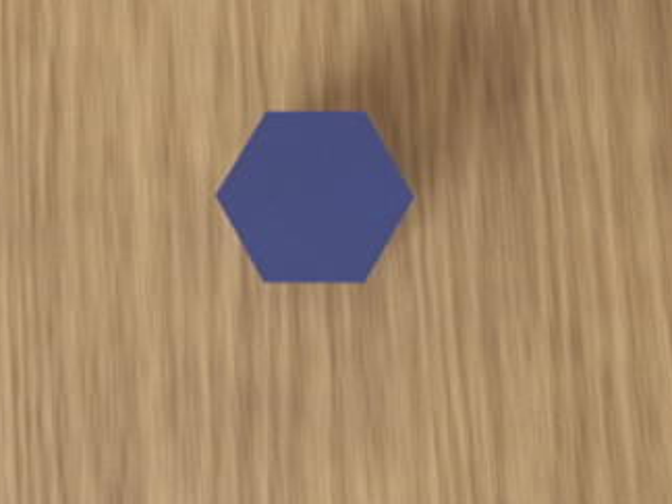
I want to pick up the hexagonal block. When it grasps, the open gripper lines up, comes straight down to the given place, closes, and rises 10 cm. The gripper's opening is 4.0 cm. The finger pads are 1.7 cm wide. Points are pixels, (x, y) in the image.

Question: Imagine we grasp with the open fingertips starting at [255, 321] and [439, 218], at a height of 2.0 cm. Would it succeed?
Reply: Yes.
